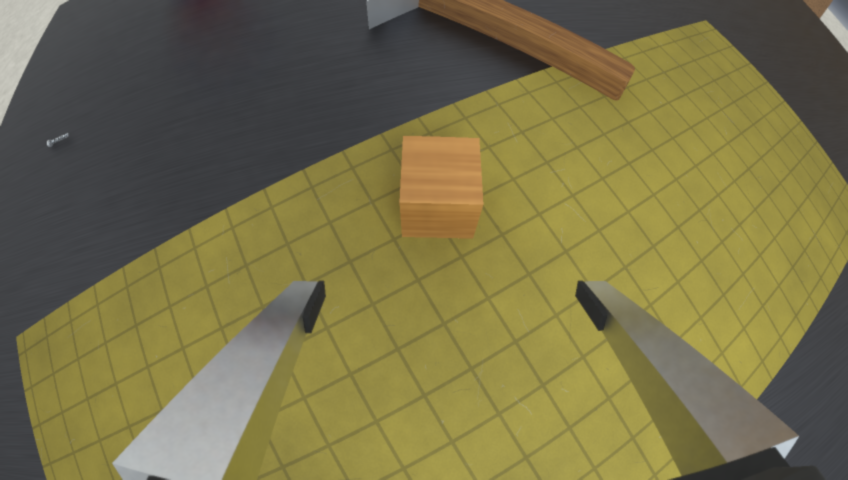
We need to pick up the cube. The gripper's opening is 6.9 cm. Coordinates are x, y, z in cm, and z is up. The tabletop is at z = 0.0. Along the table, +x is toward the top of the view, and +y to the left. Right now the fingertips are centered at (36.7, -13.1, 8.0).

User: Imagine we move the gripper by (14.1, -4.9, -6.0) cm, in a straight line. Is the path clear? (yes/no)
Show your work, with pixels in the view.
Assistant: Path of the gripper's tip: (453, 289) to (521, 79)
Height above the table: 8.0 cm to 2.0 cm
Nothing is in the way.
Answer: yes

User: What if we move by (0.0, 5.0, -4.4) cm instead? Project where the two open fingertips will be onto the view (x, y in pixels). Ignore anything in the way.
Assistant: (227, 317) and (402, 324)

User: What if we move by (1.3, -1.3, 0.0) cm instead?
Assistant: (374, 245) and (609, 246)
